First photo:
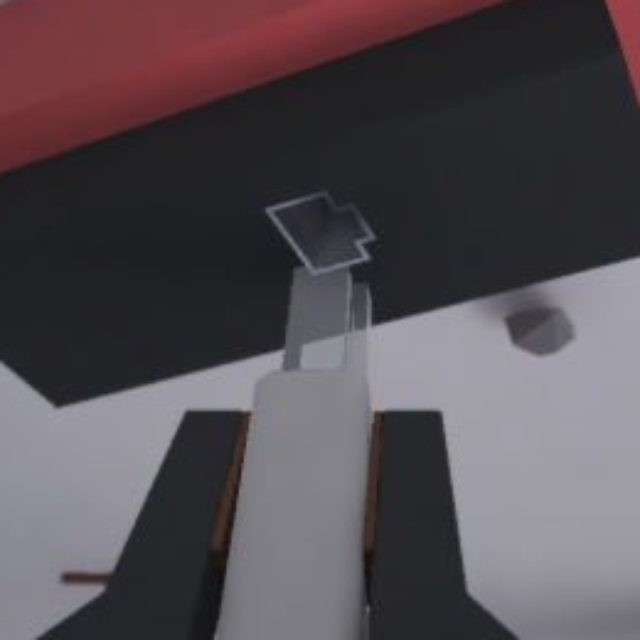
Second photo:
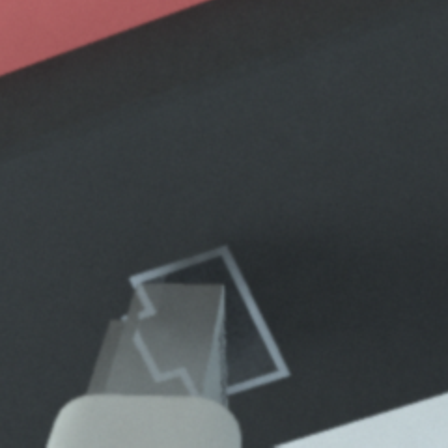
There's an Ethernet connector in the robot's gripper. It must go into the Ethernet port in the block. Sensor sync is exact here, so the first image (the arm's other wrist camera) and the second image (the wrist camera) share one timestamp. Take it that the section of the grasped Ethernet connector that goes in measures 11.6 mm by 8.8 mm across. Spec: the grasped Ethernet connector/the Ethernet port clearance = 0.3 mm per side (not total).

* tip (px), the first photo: (326, 295)
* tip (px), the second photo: (183, 346)

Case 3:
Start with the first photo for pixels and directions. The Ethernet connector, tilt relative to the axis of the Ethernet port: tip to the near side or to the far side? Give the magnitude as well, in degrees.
near side, 1°

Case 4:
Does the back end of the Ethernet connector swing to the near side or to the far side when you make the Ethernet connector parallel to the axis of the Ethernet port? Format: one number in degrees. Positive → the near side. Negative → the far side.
1
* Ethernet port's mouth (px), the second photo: (210, 326)

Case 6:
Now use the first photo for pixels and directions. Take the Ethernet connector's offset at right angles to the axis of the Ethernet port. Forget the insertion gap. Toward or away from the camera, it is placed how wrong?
Too far away from the camera

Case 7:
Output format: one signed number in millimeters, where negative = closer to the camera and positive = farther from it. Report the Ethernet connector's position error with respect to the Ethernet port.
3
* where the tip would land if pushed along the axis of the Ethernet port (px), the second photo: (193, 291)
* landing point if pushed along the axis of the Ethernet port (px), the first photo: (331, 252)
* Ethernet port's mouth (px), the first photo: (319, 234)
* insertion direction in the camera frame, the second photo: [0.01, -0.35, 0.94]

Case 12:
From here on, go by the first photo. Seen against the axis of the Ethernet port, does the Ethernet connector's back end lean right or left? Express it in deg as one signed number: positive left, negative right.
-1

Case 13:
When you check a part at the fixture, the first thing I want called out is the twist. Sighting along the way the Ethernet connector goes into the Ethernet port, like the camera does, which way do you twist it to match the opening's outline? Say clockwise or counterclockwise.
counterclockwise

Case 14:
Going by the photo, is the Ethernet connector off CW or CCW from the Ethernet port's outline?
It's off 22° CW.
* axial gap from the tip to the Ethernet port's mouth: 7 mm
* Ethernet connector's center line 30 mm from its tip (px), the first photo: (304, 548)
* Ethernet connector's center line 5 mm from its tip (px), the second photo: (174, 388)
